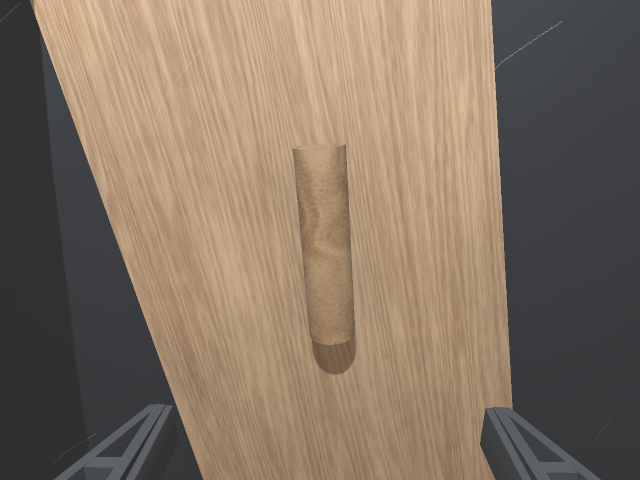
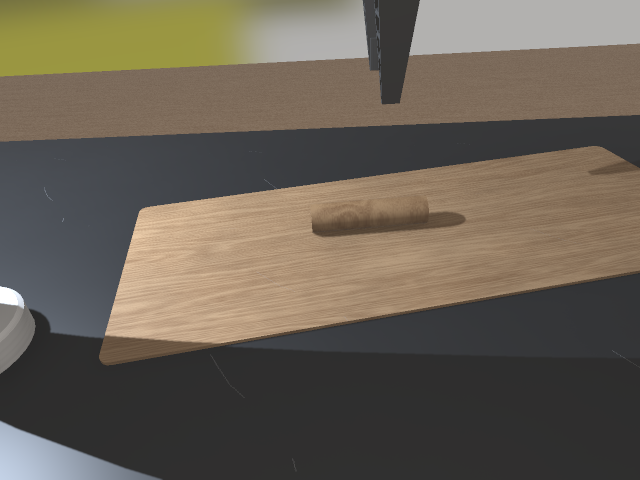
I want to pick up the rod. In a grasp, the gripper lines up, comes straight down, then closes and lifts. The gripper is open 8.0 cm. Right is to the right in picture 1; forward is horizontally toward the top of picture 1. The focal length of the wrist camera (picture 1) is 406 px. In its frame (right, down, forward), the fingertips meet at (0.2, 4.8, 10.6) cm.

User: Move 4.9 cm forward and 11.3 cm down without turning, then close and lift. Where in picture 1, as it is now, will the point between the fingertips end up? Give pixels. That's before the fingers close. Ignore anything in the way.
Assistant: (328, 170)

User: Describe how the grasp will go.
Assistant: It's held firmly, and lifts cleanly.

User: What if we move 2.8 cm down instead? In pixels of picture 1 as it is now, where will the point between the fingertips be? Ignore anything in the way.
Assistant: (327, 361)

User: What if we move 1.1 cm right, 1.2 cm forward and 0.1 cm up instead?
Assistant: (372, 389)

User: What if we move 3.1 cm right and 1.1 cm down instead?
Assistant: (436, 397)

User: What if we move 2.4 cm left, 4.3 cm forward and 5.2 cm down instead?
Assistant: (259, 213)

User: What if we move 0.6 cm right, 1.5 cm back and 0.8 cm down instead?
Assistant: (348, 445)

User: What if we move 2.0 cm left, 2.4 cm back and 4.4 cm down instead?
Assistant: (275, 389)

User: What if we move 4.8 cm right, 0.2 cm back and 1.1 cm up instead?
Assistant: (532, 469)
